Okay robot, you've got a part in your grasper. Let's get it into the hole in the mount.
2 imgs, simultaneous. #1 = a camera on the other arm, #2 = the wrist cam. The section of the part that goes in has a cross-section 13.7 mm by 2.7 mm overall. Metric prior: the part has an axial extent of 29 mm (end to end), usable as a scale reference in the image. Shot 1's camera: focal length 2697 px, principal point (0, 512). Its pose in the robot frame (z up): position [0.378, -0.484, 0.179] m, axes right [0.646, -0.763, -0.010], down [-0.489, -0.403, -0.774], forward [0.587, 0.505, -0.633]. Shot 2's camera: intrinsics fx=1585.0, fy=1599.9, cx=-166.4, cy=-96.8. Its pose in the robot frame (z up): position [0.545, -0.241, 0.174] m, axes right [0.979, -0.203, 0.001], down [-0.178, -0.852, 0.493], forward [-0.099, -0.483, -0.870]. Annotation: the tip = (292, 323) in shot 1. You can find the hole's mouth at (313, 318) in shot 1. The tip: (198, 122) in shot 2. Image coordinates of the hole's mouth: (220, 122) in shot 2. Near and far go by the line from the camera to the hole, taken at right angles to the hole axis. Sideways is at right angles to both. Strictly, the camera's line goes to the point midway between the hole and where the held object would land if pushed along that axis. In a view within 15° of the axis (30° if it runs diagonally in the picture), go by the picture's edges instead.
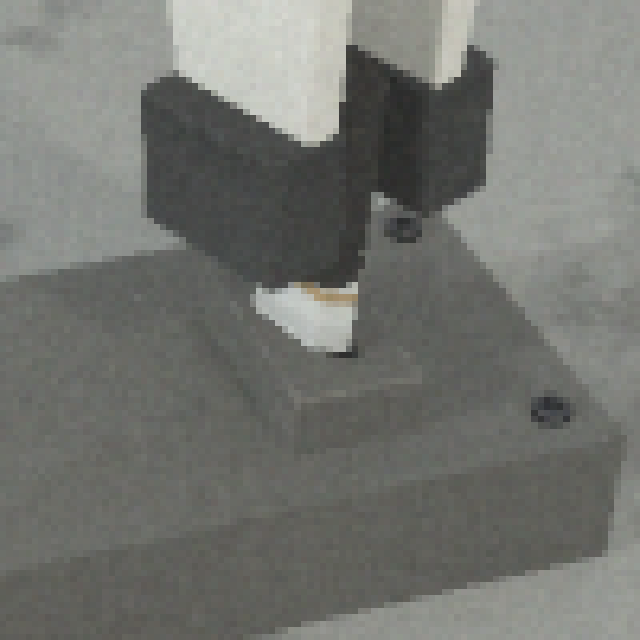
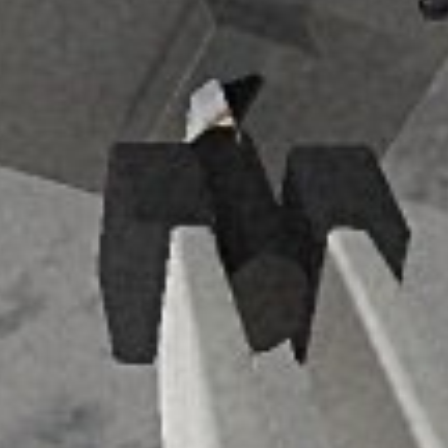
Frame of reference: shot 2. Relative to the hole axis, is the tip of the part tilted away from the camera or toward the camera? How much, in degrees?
Toward, 3 degrees
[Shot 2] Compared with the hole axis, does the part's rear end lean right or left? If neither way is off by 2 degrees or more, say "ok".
ok
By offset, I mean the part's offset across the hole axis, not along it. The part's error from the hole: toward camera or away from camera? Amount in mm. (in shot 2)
Toward camera, 1.2 mm.
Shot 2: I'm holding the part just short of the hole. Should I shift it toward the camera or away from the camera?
I should shift it away from the camera.
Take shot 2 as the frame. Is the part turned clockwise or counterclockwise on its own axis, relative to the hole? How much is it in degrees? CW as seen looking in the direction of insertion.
Counterclockwise, 20 degrees
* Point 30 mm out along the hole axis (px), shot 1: (333, 54)
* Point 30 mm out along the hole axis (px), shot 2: (282, 302)
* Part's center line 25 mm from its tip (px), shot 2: (252, 276)
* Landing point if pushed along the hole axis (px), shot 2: (197, 120)
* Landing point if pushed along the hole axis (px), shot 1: (292, 327)
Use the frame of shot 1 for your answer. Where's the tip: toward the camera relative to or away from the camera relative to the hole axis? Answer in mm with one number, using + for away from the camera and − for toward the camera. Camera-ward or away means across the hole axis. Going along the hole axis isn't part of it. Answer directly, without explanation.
-1.7
